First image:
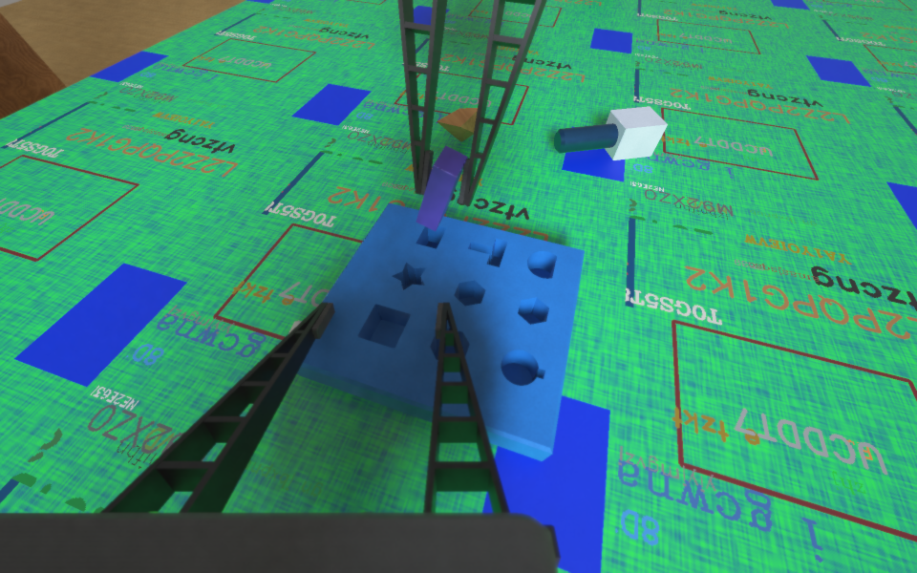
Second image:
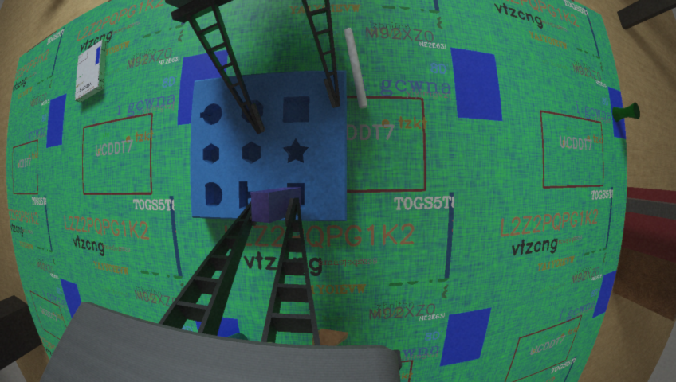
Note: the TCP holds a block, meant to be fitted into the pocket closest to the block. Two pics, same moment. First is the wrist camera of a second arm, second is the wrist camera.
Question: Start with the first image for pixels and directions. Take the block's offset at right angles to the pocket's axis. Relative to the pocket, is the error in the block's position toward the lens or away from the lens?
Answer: Away from the lens
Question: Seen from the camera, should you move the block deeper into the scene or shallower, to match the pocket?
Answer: Shallower
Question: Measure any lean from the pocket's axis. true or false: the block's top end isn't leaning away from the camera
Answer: true
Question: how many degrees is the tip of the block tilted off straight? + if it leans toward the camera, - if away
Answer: -7°
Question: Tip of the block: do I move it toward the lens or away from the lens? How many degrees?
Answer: Toward the lens, 7°
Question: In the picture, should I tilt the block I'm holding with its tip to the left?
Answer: No
